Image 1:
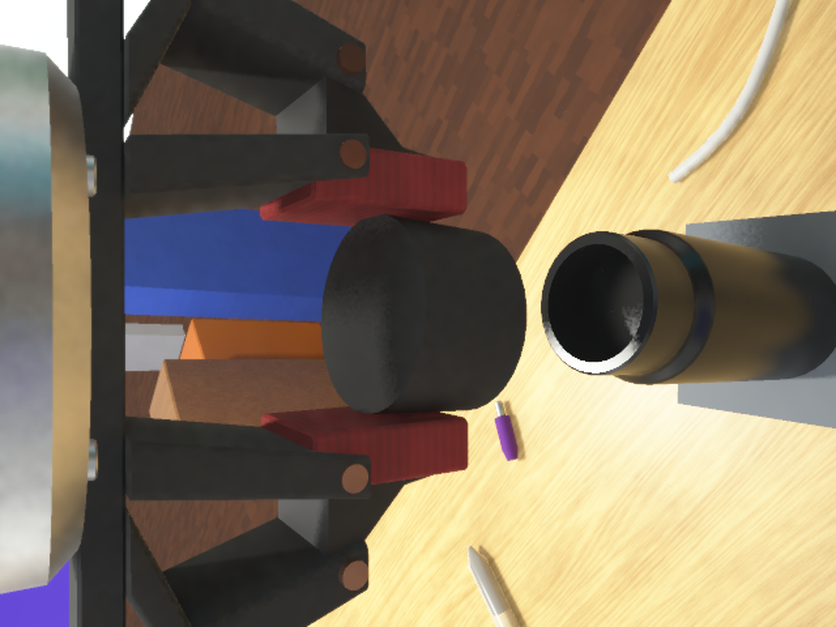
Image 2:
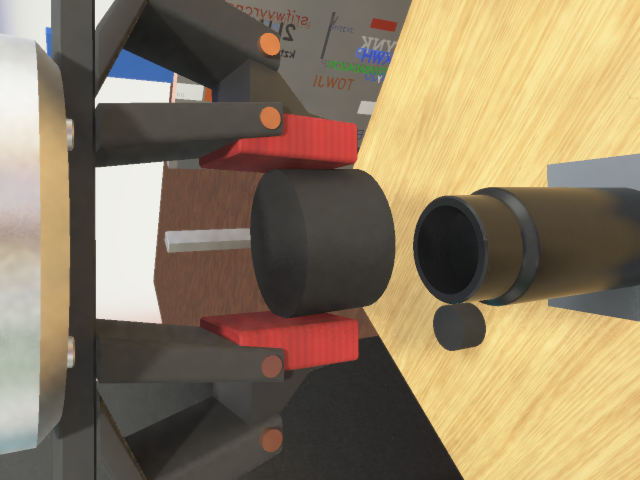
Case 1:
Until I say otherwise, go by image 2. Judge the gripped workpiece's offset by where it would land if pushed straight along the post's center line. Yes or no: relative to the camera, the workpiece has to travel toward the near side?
No
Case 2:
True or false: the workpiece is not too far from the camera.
True
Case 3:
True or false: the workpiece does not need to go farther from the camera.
False
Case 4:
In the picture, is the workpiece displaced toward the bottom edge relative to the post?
No
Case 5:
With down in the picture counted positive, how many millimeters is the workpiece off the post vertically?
-5 mm
